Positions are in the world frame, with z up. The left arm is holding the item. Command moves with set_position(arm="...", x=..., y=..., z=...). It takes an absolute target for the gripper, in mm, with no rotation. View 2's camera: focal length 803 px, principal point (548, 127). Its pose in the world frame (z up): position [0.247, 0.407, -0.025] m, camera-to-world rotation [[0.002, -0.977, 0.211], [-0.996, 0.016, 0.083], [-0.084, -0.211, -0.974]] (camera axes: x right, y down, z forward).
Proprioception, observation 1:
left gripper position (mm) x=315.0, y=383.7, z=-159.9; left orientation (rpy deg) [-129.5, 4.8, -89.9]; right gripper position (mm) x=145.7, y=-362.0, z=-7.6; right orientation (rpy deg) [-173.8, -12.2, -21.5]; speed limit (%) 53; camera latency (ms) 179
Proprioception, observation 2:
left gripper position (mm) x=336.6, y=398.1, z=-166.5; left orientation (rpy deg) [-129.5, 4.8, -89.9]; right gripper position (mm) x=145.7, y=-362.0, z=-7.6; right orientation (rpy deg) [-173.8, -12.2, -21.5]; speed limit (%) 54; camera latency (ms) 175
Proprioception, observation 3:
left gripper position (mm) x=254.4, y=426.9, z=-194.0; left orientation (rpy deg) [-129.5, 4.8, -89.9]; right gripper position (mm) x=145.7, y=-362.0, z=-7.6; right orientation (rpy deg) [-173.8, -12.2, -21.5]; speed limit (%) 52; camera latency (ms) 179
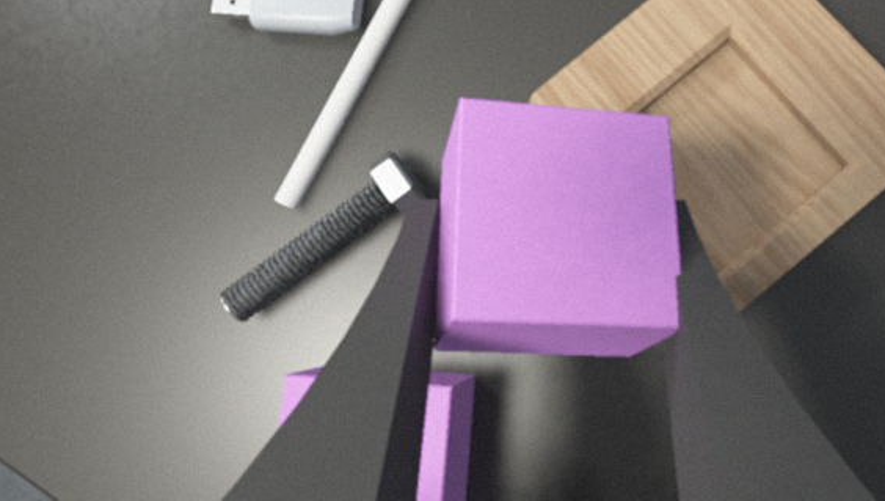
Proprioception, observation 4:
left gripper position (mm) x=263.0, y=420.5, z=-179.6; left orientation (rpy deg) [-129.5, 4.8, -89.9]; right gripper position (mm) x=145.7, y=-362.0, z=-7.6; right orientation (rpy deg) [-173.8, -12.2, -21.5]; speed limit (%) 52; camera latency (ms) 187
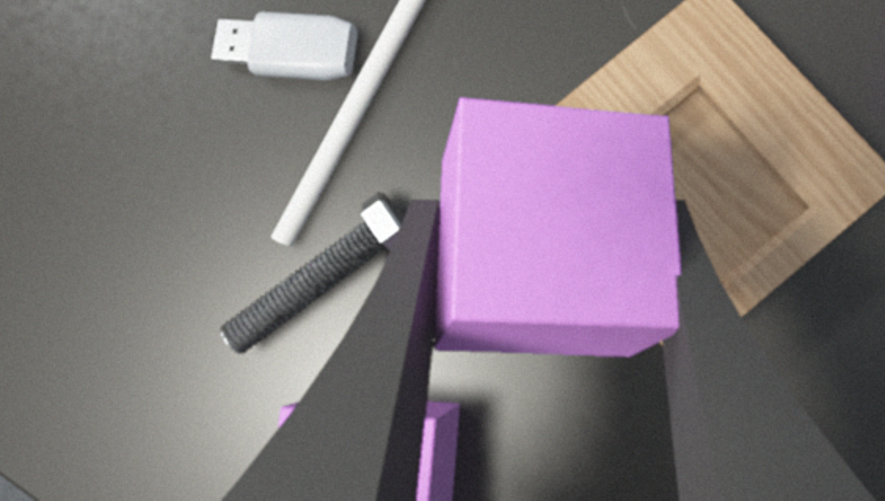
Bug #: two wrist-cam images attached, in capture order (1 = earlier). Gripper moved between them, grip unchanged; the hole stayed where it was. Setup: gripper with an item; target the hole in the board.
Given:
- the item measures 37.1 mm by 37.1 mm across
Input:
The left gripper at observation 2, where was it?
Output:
x=336.6, y=398.1, z=-166.5

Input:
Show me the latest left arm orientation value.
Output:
[-129.5, 4.8, -89.9]

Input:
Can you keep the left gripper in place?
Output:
set_position(arm="left", x=263.0, y=420.5, z=-179.6)

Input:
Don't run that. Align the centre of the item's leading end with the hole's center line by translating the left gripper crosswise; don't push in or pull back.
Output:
set_position(arm="left", x=281.0, y=384.8, z=-179.6)
